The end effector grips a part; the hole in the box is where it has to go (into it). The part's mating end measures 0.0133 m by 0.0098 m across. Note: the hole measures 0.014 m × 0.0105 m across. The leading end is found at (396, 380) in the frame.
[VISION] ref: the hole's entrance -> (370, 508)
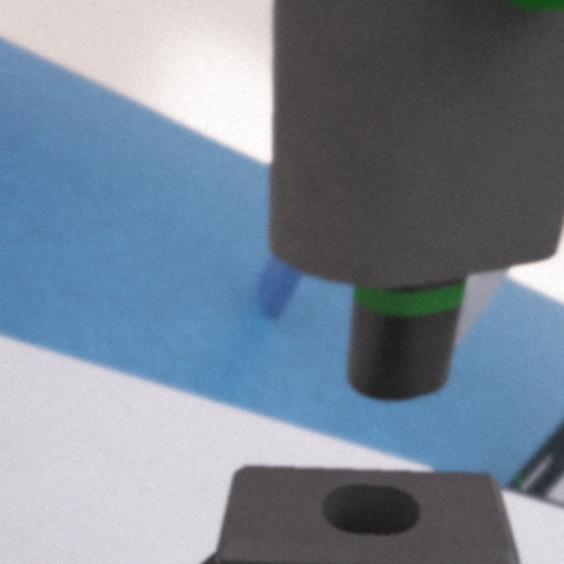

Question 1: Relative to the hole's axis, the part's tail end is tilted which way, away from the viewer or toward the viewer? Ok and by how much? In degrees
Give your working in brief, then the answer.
If it were straight, the part would be seen about 59° from end-on
It's seen about 62° from end-on
Its tail end leans 62 - 59 = 3° away from the viewer, so its leading end points toward the viewer
Final answer: Away, 3°
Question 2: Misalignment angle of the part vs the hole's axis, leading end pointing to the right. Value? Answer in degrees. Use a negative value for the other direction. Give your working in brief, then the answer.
Leading end at (396, 380)
30 mm back along its center line: (434, 112)
If it were straight, that would be at (420, 114)
The difference has a component of 13.6 px to the right
At about 10.36 px/mm, that's 13.6 / 10.36 = 1.3 mm
Its tail end leans asin(1.3 / 30) = 2° that way, so its leading end points to the left
Final answer: -2
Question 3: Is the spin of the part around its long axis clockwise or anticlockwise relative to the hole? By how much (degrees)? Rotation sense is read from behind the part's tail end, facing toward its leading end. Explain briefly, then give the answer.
Across its leading end, its midline runs from (354, 390) to (436, 370)
Matched to the hole, that would run from (346, 376) to (447, 383)
So it's rolled about 32° anticlockwise
Final answer: Anticlockwise, 32°
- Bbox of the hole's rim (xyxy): [322, 484, 420, 535]
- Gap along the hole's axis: 21.3 mm
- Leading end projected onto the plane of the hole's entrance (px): (385, 509)
